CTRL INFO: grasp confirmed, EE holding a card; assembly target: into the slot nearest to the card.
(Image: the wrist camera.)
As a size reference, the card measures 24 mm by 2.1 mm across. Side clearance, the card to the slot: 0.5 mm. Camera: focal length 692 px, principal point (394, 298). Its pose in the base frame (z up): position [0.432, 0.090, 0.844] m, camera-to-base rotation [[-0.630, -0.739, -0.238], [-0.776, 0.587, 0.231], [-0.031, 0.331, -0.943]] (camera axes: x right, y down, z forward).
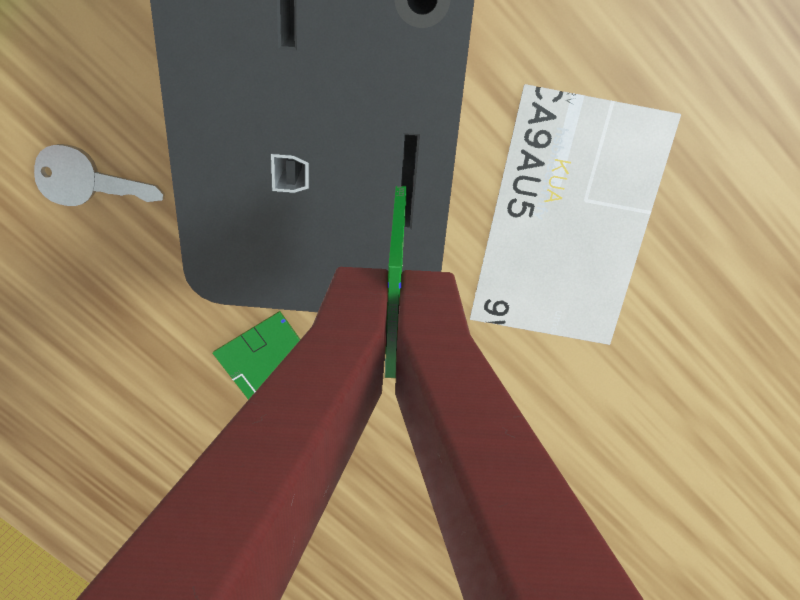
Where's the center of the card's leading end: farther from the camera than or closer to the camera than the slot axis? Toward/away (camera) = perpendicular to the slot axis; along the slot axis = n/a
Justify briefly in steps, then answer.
Leading end at (398, 238), slot at (407, 183)
Gap along the axis ≈ 30.5 mm
Pushed straight in, it lands at (404, 179)
Its miss has a component of 4.4 px closer to the camera
Scale that way ≈ 3.7 px/mm
Offset = 4.4 / 3.7 = 1.2 mm
Final answer: Closer

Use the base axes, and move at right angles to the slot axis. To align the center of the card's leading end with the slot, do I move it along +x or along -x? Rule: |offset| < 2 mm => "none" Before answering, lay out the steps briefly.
Move right ≈ 0.9 mm, along [-0.69, -0.72, 0.00]
Move farther from the camera ≈ 1.2 mm, along [-0.70, 0.67, -0.25]
x: 0.9 × -0.69 + 1.2 × -0.7 = -1.5 mm
Final answer: none

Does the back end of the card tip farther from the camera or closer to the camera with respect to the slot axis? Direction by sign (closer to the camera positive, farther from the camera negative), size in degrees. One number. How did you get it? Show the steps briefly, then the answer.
Leading end at (398, 238)
30 mm back along its center line: (392, 319)
If it were straight, that would be at (391, 320)
The difference has a component of 0.8 px closer to the camera
At about 4.6 px/mm, that's 0.8 / 4.6 = 0.2 mm
Its back end leans asin(0.2 / 30) = 0° that way
Final answer: 0

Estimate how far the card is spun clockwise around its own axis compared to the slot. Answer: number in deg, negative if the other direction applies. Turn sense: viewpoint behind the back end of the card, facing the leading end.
-2

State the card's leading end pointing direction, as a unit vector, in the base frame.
[0.18, -0.16, -0.97]

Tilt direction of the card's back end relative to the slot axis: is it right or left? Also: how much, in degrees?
1° right

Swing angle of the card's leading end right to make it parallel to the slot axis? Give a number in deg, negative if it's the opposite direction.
1

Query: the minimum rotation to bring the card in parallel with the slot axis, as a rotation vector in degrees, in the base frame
[-1, 0, 0]
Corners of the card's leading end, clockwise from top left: (395, 185), (406, 186), (401, 285), (391, 285)
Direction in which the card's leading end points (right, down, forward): [0.04, -0.55, 0.83]
